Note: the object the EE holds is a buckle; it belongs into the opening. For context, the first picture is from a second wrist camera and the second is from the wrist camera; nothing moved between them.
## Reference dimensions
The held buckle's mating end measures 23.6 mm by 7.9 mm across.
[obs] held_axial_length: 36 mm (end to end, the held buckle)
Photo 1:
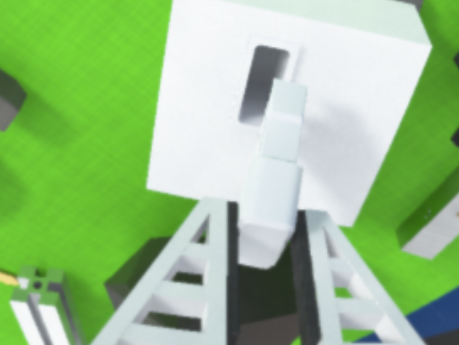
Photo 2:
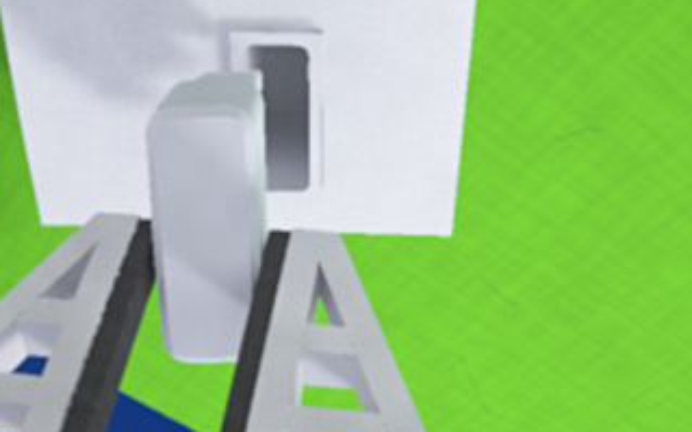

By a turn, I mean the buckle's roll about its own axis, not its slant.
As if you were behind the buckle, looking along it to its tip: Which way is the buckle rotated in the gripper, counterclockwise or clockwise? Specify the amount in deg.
counterclockwise, 4°
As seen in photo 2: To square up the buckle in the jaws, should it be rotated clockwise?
yes
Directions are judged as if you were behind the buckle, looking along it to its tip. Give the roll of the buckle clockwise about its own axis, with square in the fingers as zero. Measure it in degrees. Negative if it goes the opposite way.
-4
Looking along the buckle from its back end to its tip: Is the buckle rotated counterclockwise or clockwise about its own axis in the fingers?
counterclockwise
